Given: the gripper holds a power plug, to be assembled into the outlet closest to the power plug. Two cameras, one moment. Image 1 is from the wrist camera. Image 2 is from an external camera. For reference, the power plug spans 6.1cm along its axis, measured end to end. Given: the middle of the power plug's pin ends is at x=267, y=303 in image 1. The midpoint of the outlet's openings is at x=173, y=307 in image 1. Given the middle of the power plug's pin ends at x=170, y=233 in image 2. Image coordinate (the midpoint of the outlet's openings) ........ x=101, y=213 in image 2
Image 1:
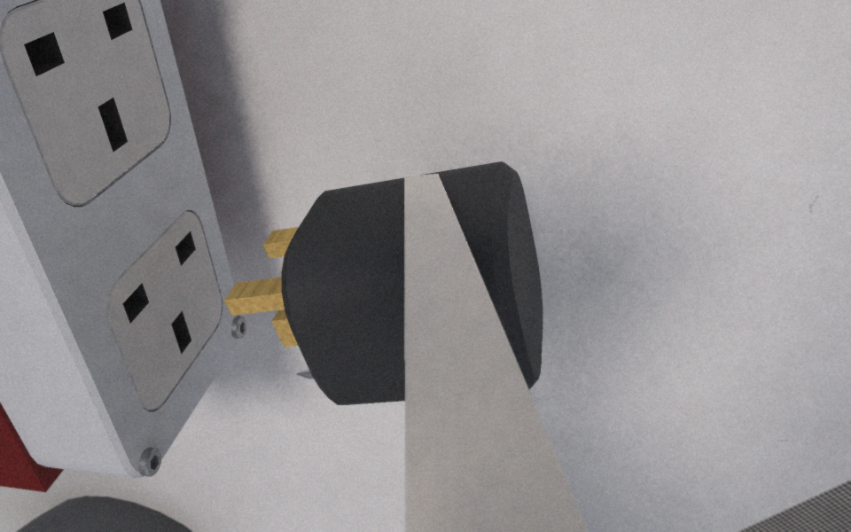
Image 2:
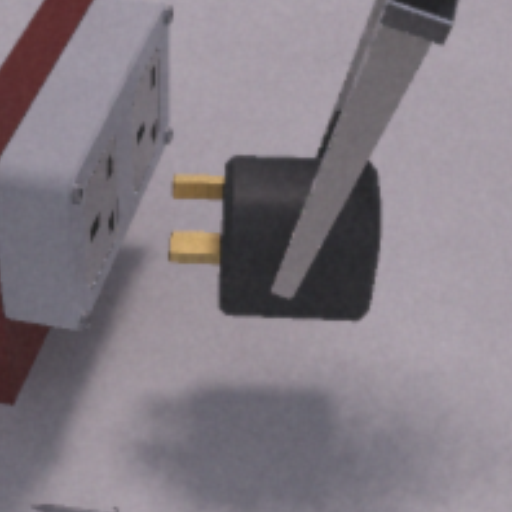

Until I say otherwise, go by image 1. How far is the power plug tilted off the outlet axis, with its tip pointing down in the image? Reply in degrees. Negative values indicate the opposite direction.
+10
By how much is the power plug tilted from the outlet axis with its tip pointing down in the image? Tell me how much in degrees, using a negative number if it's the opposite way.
+10
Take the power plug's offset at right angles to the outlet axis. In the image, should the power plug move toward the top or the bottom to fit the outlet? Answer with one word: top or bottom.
bottom
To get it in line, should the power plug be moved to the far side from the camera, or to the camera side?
To the camera side, 3.0 mm.
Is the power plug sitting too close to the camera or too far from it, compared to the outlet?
Too far
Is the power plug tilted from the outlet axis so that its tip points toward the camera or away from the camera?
away
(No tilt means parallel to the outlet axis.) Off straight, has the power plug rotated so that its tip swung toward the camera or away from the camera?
Away from the camera
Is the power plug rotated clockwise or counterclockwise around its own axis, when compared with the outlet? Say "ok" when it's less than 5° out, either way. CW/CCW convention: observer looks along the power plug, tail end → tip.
ok
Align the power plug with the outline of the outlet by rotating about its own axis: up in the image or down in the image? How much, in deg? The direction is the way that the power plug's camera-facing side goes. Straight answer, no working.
0°
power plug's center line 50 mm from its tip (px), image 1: x=476, y=278
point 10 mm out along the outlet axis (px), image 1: x=213, y=310
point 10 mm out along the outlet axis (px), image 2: x=133, y=218
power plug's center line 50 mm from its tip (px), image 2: x=334, y=240
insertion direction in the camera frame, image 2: [-0.95, -0.18, 0.25]
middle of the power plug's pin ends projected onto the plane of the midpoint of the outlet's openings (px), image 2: x=102, y=223
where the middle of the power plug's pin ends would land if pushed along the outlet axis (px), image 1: x=181, y=297
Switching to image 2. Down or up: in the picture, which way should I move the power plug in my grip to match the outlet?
up
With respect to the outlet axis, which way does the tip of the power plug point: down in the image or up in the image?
down
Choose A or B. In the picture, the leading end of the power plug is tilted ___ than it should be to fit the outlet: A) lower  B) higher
A
